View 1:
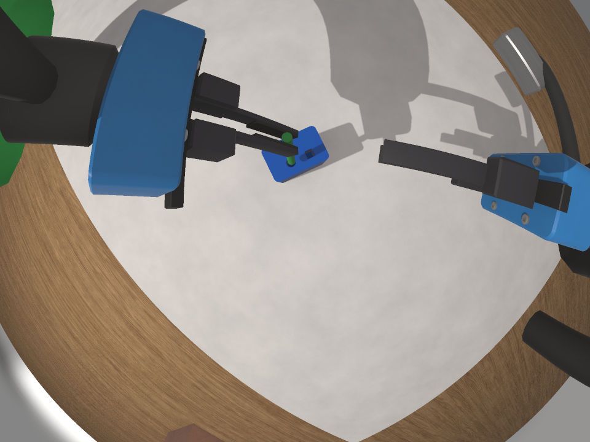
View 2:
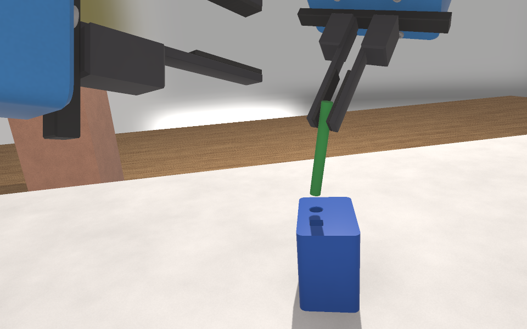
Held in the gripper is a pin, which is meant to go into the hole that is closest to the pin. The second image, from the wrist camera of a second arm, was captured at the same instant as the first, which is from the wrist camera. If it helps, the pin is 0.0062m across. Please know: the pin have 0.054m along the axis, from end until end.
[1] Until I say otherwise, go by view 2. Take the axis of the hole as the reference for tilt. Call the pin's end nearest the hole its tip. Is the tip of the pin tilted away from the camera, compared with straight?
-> Yes

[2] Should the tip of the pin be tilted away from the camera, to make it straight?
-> No

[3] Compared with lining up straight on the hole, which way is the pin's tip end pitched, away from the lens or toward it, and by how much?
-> Away from the lens, 3°

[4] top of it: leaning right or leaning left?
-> right

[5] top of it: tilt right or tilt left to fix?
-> left

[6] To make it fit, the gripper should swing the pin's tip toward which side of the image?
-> Right
